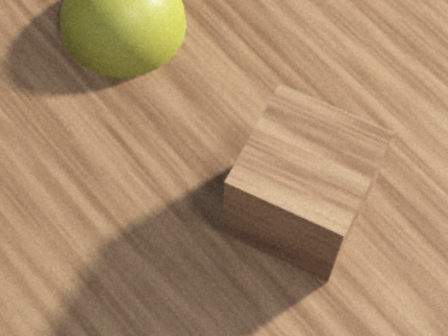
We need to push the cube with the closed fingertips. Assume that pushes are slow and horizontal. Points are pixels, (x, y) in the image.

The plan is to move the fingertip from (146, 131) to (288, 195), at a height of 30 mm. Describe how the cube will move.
It slides, and turns counterclockwise by about 30° (seen from above).
